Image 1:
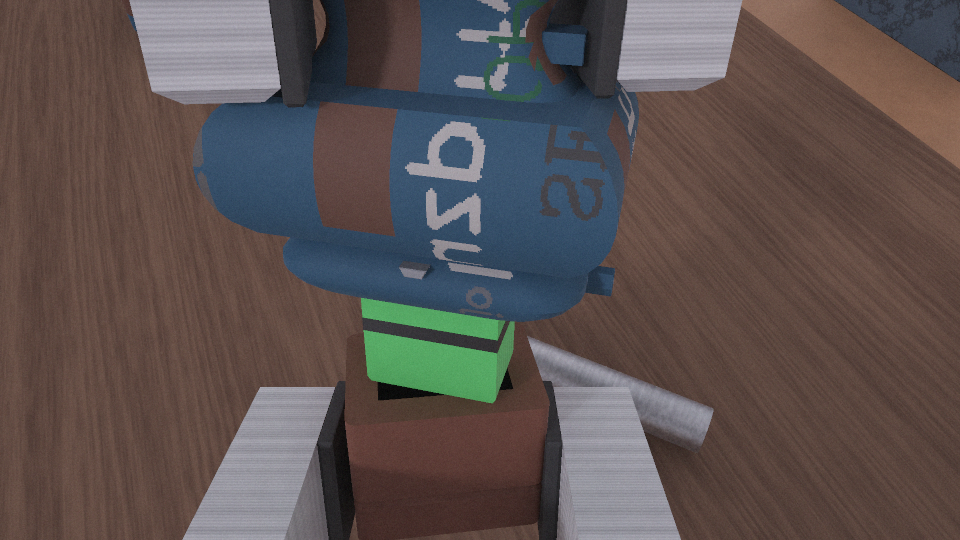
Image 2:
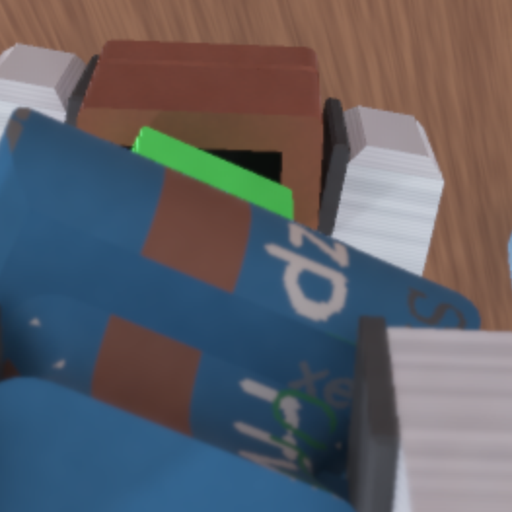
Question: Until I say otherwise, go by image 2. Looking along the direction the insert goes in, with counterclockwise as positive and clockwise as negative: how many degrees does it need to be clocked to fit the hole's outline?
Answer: 23°

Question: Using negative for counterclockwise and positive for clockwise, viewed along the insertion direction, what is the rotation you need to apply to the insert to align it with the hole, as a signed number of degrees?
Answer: -23°

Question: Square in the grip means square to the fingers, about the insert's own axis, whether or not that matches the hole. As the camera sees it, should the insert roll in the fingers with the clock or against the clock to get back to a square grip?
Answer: against the clock
